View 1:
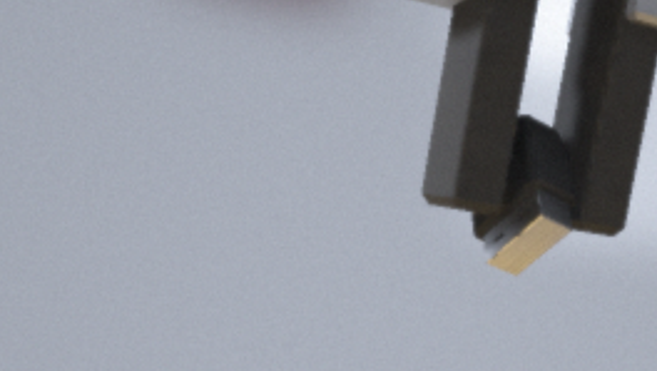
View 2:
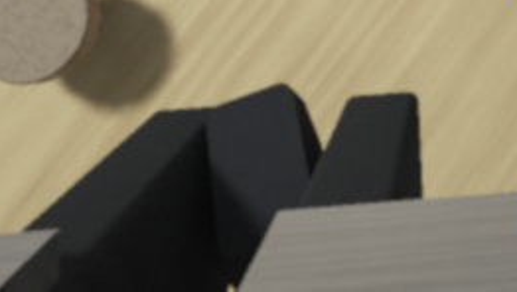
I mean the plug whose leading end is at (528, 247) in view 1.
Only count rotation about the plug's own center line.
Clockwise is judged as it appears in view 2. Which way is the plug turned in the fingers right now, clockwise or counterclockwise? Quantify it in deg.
Counterclockwise, 17.6°

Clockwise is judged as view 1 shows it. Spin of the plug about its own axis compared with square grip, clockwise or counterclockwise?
Clockwise

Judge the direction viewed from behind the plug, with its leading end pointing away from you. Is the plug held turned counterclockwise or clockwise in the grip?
Counterclockwise
